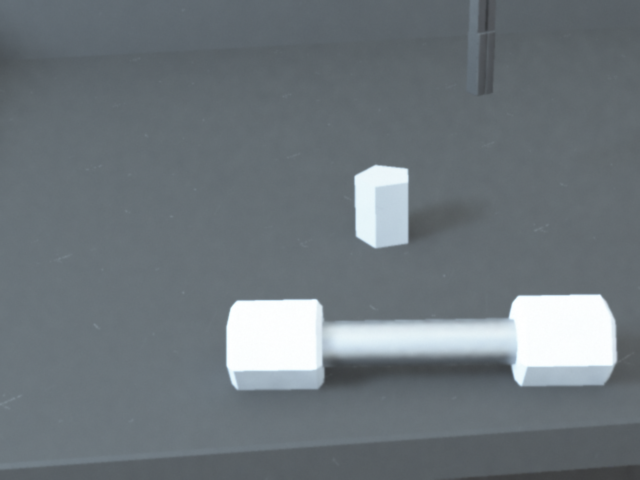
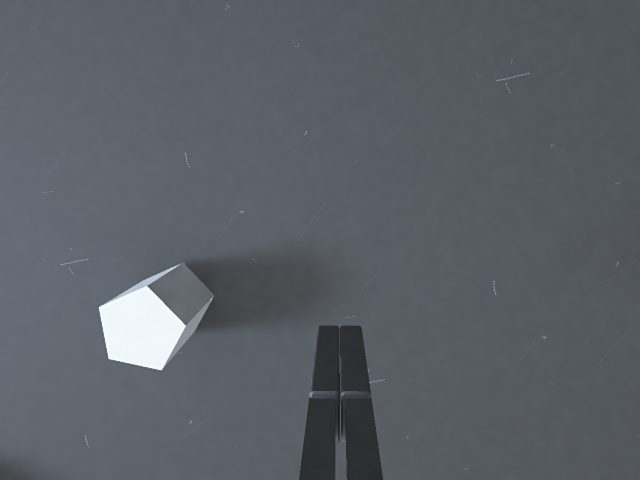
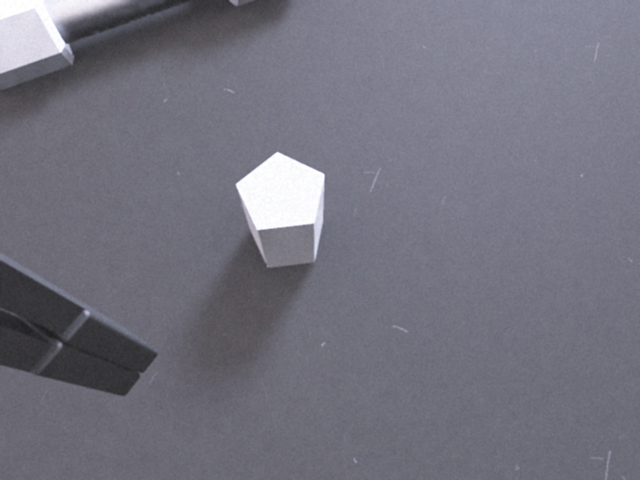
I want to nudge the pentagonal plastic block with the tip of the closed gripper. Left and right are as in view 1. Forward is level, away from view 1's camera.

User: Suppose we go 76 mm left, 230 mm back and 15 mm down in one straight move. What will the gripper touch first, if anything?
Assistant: Nothing
